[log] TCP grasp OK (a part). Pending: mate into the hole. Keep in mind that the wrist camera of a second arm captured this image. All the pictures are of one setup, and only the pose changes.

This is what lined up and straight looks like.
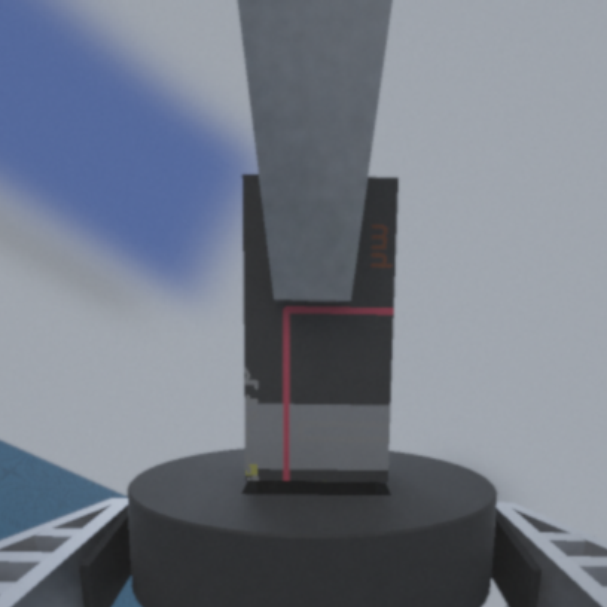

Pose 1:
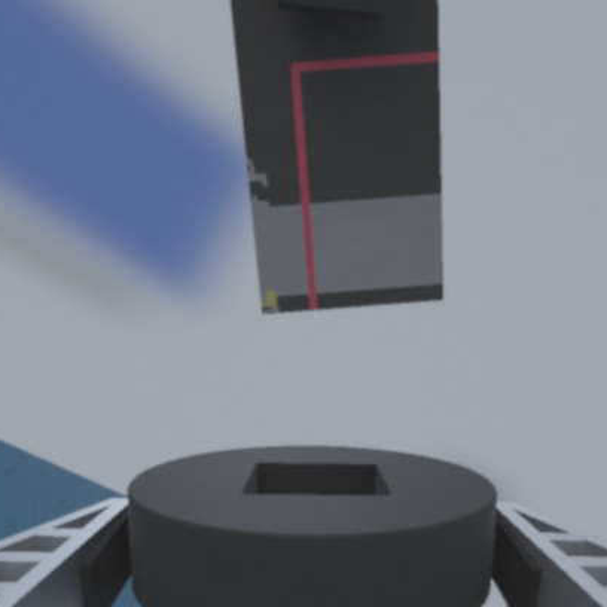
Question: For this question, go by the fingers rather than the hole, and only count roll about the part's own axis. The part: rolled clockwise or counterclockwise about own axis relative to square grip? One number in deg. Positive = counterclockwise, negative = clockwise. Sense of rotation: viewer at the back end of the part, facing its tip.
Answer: -1
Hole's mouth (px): (316, 477)

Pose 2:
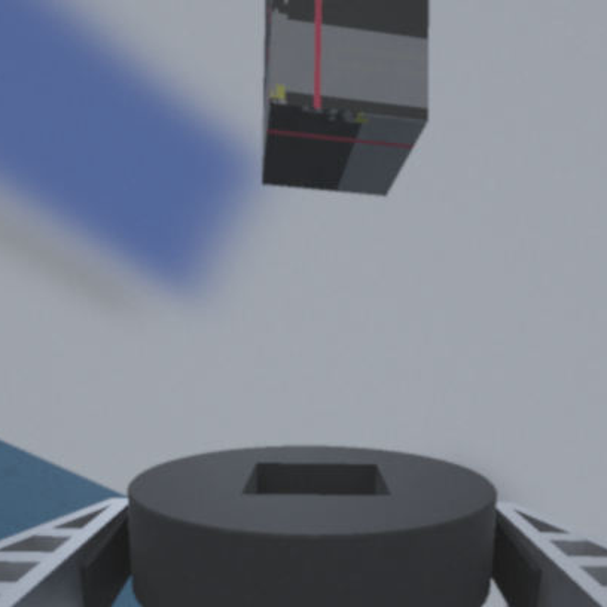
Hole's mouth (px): (316, 477)

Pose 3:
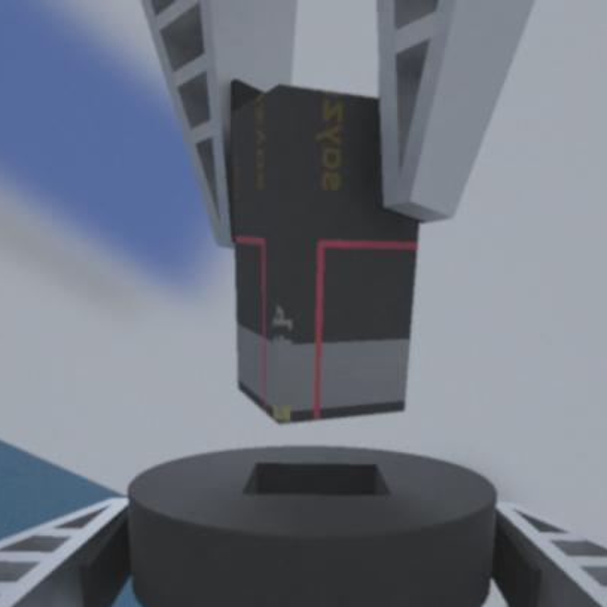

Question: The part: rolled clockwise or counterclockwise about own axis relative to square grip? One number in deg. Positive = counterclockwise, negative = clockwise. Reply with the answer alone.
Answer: -24
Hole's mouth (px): (316, 477)

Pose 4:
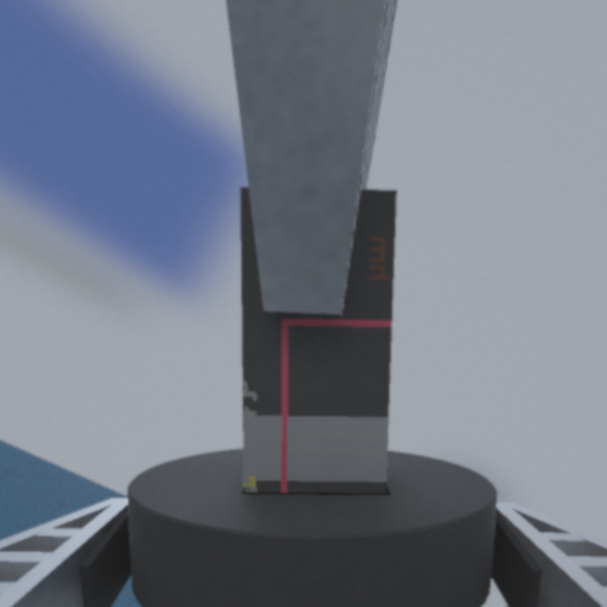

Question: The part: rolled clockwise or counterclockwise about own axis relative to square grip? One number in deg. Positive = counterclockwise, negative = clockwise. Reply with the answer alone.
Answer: 4
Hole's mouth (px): (316, 477)
